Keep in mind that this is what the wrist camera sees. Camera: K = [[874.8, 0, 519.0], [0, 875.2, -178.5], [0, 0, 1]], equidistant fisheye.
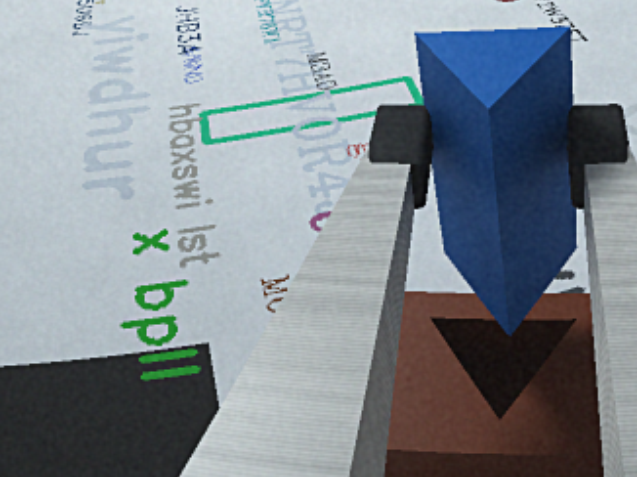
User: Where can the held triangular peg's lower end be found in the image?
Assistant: [510, 278]

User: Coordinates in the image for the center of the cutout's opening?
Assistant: [502, 351]

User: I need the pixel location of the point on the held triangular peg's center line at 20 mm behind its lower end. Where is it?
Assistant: [502, 193]

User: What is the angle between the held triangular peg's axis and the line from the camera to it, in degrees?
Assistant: 43.3

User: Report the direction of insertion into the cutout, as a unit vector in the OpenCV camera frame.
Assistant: [0.01, 0.96, 0.30]

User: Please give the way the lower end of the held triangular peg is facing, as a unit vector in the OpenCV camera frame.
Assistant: [0.05, 0.95, 0.29]

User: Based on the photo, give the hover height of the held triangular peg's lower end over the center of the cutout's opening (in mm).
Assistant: 11.2

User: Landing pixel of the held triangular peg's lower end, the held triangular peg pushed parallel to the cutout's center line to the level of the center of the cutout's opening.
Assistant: [510, 318]

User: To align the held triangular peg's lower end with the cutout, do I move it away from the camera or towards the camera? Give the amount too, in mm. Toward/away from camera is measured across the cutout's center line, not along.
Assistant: 7.7 mm towards

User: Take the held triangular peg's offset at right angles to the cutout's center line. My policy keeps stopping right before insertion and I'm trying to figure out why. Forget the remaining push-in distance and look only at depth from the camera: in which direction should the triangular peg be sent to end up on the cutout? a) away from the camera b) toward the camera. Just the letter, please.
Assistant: b

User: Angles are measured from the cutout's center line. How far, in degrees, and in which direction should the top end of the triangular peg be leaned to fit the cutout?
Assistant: 2.7° to the right

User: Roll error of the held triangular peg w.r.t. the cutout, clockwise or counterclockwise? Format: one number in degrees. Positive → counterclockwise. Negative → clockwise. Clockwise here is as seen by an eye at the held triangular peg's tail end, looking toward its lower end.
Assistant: +0.7
